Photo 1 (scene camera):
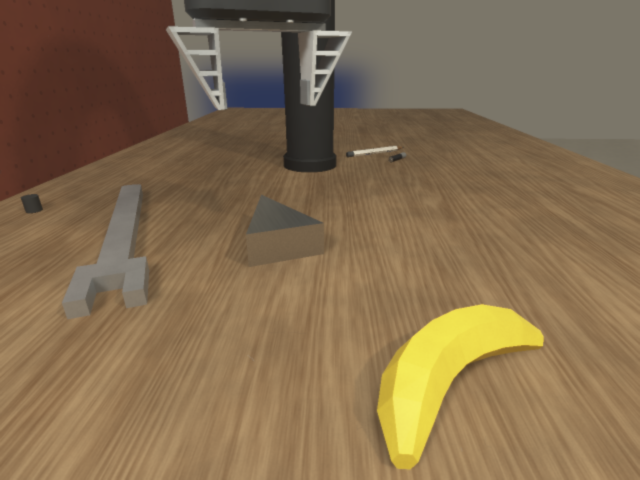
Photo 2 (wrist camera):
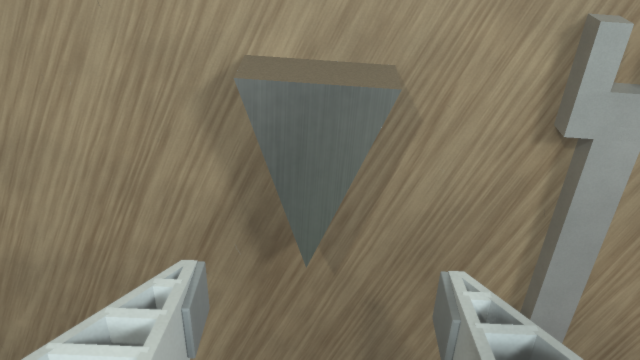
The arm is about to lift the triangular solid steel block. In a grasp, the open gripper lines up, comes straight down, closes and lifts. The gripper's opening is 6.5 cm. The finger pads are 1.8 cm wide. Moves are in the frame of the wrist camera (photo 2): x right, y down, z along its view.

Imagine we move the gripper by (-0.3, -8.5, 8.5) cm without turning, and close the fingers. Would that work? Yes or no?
No

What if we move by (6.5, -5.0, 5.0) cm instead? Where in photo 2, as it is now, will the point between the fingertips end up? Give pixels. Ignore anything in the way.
(492, 130)
